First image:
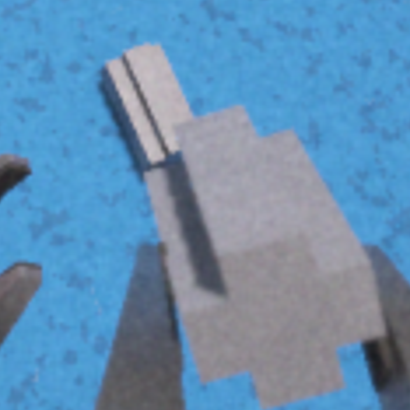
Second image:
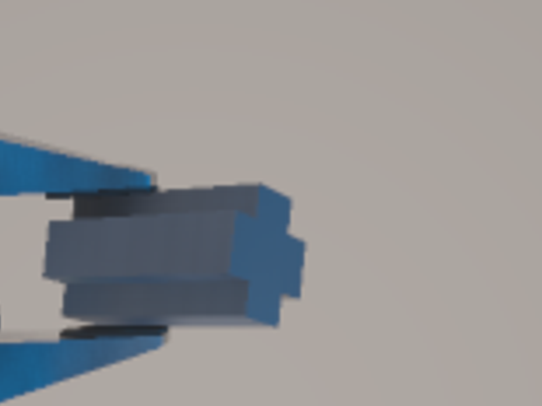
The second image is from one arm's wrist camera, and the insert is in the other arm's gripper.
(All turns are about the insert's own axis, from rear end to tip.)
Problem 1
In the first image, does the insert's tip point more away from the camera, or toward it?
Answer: away

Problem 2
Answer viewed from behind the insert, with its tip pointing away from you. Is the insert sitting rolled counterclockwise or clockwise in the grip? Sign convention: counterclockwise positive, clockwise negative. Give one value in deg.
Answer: 19

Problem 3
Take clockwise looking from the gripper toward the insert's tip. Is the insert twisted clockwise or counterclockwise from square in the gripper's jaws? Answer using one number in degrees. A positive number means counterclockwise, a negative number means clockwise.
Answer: 19
